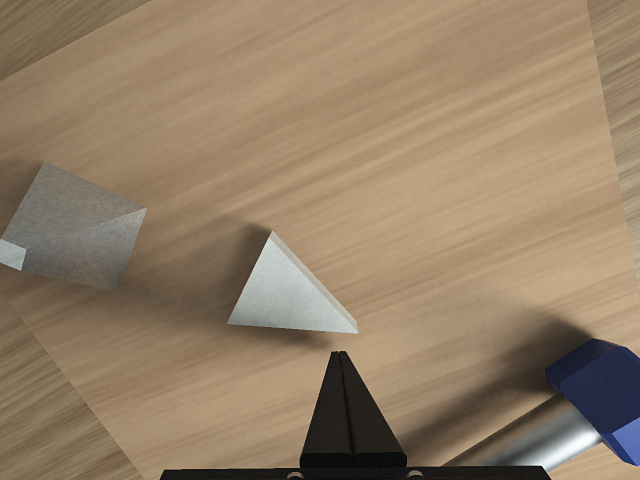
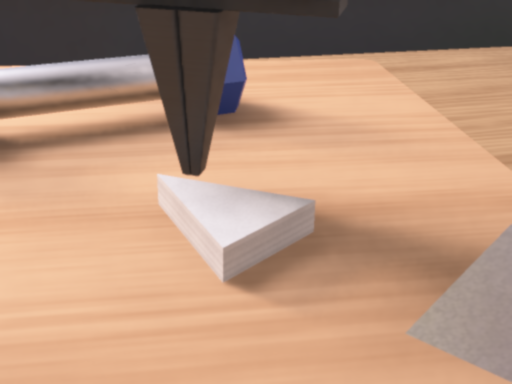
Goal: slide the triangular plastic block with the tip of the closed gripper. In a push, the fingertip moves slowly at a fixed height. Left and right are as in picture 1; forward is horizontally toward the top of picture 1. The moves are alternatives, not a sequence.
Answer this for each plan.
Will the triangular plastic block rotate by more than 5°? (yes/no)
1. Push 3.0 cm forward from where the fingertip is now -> yes
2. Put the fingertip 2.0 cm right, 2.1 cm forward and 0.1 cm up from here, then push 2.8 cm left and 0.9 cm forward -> yes
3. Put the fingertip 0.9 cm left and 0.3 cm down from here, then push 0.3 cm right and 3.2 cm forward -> yes
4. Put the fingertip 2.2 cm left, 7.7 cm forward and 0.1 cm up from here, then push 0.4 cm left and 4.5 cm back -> yes
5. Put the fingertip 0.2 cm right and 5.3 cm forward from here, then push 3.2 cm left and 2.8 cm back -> yes
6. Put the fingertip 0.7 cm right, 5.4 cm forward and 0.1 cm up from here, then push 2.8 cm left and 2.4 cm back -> yes
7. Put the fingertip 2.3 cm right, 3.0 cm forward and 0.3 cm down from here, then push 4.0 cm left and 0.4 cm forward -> yes
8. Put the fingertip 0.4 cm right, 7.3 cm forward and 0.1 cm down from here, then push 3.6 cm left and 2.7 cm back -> yes
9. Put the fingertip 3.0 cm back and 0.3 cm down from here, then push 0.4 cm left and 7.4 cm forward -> yes
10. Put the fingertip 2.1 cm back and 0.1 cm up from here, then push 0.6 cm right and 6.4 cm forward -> yes
